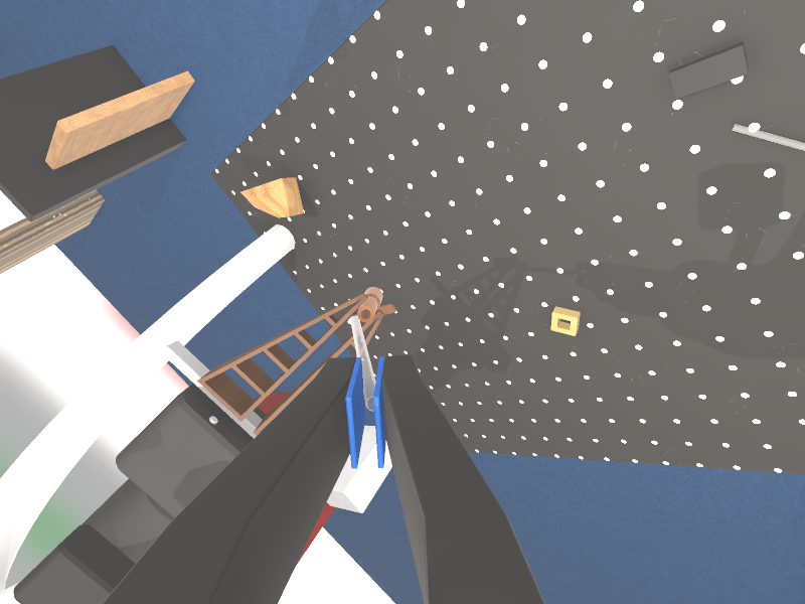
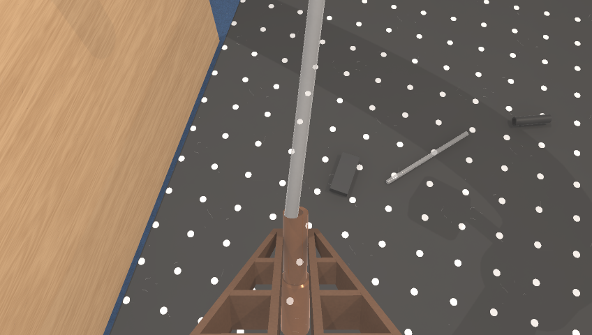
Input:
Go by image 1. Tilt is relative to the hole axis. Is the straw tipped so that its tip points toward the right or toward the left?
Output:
Its tip points toward the left.
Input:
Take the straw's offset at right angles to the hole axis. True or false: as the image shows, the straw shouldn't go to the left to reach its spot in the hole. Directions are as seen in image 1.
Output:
True
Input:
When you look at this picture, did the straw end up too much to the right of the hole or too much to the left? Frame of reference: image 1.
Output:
left
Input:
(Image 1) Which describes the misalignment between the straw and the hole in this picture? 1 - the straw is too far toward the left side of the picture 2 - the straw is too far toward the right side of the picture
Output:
1
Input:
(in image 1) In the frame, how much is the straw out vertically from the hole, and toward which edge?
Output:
3 mm, toward the bottom edge
